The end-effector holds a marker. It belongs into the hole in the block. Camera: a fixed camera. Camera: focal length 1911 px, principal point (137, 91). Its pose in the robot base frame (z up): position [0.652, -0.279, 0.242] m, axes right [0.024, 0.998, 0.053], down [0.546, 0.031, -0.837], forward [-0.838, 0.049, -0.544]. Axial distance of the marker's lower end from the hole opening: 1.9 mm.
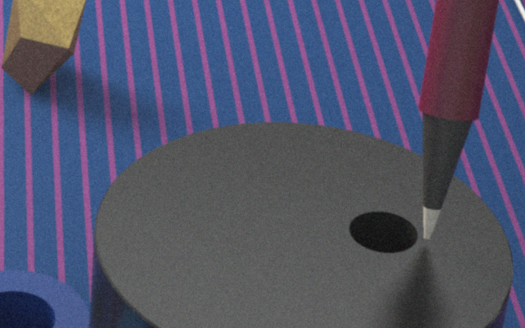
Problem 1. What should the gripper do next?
Tilt the marker's top 21° toward the viewer, pivoting on its lower end. Move the marker 10.8 mm to the left and 2.1 mm away from the viewer. Then push it straight in.
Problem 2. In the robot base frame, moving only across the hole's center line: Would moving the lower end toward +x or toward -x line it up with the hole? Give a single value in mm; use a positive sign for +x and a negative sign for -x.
-4.6
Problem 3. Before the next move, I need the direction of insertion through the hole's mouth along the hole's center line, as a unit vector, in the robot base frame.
[0.00, 0.00, -1.00]
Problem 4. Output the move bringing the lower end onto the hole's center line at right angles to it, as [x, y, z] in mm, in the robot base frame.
[-4.6, -10.0, 0.0]
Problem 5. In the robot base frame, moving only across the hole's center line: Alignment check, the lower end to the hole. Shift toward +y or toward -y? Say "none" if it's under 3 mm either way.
-y
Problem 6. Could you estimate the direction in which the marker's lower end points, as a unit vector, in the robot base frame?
[0.35, -0.09, -0.93]
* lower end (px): (426, 238)
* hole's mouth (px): (383, 232)
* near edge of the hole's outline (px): (379, 252)
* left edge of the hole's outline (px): (349, 226)
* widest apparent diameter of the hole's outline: 69 px
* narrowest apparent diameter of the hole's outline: 41 px
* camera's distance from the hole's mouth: 48.2 cm
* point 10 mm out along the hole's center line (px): (388, 199)
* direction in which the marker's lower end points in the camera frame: [-0.13, 0.97, 0.21]
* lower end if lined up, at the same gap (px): (384, 225)
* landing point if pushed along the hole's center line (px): (425, 244)
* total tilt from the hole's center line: 21°
